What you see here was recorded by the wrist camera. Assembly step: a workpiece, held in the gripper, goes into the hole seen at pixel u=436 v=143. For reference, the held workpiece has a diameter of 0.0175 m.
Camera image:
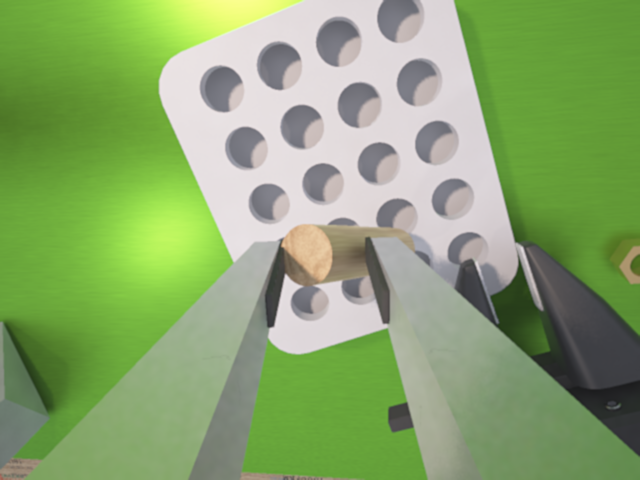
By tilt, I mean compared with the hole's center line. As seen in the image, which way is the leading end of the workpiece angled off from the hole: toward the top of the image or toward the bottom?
bottom
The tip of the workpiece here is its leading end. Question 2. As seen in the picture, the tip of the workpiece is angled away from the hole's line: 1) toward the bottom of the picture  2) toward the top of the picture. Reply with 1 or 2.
1
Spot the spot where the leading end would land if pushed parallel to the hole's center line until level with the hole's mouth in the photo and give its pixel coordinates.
(389, 239)
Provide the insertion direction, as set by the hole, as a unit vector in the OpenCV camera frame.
[0.02, -0.30, 0.96]
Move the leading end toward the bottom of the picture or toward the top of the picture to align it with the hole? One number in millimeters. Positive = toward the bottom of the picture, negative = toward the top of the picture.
-40.9
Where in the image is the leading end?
(394, 249)
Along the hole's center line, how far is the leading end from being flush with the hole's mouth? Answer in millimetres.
Unclear when looking along the axis: about 7 to 27 mm. A look from the side would help.
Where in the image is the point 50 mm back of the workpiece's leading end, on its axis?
(330, 253)
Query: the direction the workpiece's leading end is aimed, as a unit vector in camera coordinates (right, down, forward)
[0.52, -0.02, 0.85]
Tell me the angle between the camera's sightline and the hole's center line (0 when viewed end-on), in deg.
13 deg
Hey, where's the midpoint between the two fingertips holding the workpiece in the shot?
(326, 250)
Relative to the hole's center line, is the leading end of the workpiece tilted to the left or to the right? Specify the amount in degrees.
right, 30 deg
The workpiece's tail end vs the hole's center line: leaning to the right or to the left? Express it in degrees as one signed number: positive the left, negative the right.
30
